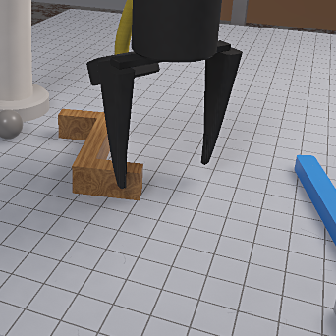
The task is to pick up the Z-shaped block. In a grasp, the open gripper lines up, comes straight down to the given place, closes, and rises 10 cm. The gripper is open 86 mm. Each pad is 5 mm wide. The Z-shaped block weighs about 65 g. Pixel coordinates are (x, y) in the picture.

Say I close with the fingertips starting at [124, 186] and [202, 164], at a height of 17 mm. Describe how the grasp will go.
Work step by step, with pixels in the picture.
Way in: clear.
The fingers overlap it by 11 mm from their tips.
They only catch its edge, so the first finger pushes it aside.
Answer: A finger catches its edge, and pushes it aside.
